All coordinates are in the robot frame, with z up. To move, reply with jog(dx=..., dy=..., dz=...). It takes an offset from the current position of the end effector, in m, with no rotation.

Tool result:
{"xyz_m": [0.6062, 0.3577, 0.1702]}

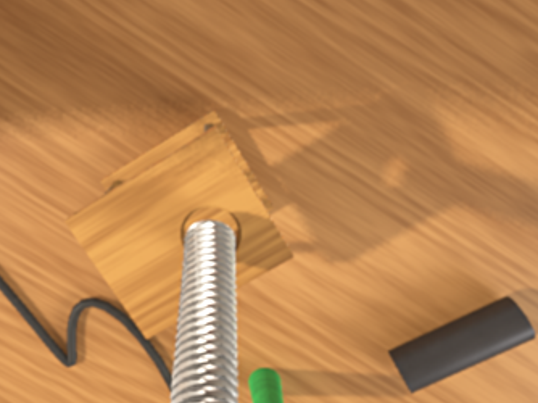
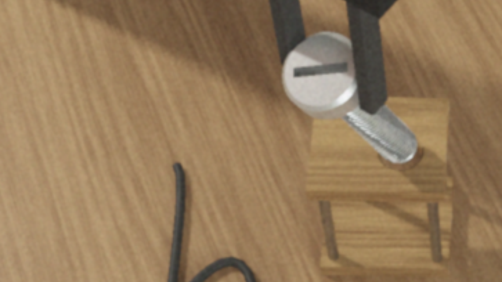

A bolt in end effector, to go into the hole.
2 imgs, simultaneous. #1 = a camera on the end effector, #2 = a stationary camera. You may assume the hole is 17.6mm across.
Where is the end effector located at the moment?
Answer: [0.6062, 0.3577, 0.1702]
